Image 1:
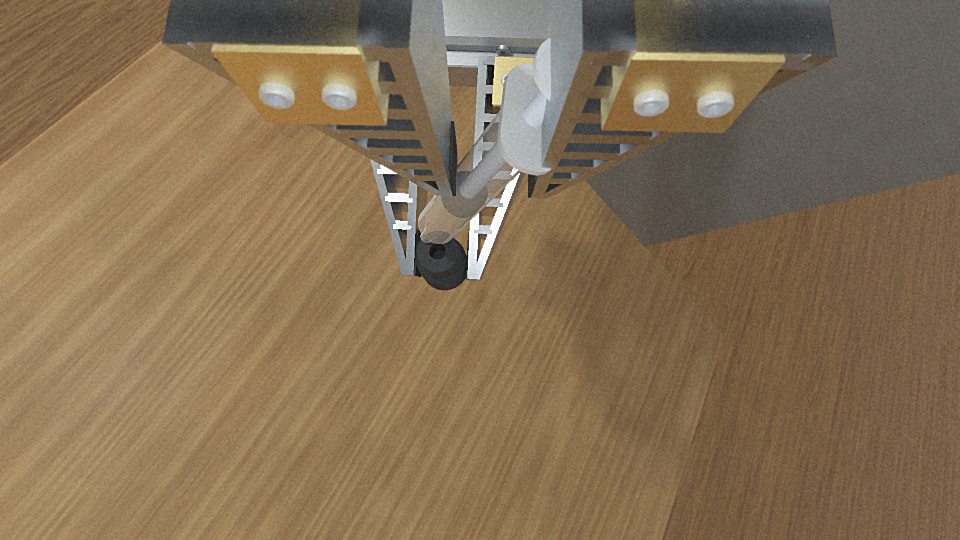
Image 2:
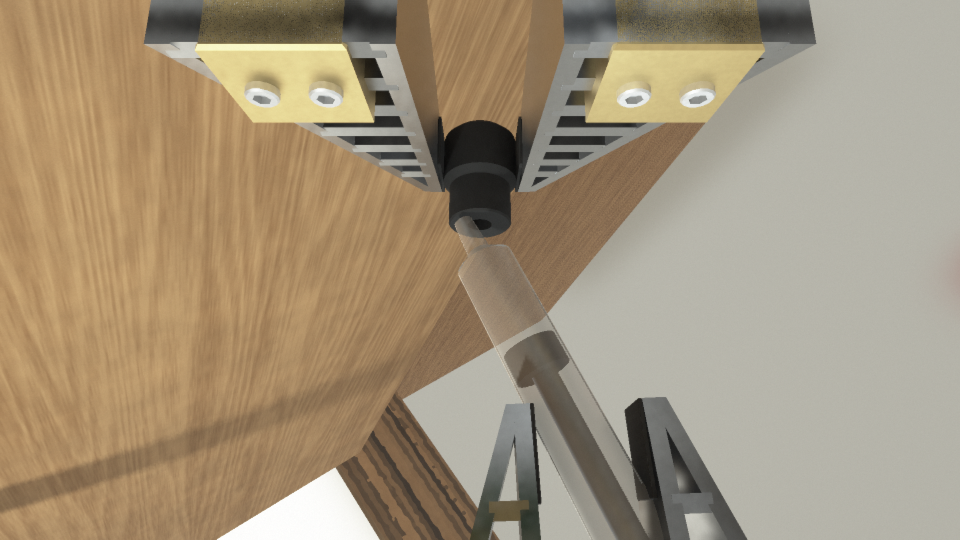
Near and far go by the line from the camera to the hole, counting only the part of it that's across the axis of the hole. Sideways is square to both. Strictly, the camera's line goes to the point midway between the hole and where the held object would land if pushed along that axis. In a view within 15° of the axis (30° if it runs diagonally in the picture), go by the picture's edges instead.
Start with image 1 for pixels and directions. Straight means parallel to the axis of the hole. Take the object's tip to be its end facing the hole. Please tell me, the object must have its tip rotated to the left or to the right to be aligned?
To the right.

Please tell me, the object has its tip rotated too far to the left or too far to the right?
Too far to the left.

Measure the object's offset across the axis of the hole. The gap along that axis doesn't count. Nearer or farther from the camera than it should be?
farther

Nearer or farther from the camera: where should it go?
nearer

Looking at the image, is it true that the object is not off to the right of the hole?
Yes

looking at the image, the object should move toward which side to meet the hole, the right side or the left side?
the right side

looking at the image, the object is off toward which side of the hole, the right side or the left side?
the left side
